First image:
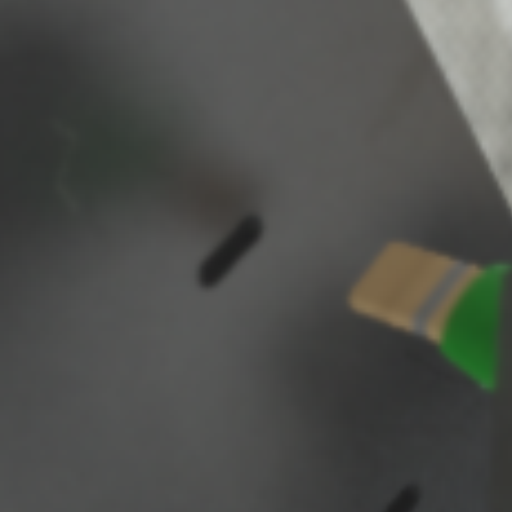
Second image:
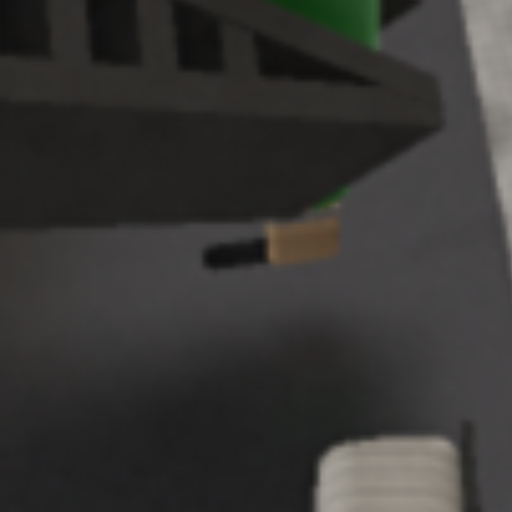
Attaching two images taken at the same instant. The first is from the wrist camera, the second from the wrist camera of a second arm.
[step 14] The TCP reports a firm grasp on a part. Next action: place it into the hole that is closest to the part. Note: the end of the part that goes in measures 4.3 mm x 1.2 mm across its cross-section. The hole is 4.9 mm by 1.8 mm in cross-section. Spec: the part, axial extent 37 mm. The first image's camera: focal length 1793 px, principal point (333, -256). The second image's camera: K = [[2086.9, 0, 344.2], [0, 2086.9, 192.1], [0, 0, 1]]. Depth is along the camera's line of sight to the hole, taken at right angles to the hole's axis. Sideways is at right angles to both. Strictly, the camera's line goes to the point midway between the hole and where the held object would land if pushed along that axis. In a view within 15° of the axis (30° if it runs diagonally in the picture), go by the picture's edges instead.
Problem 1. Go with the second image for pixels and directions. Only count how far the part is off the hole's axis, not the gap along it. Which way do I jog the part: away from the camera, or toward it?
away
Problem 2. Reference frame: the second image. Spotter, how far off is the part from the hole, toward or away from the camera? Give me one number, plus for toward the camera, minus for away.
+3.5 mm
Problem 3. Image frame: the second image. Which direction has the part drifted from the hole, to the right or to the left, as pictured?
It has drifted to the right.
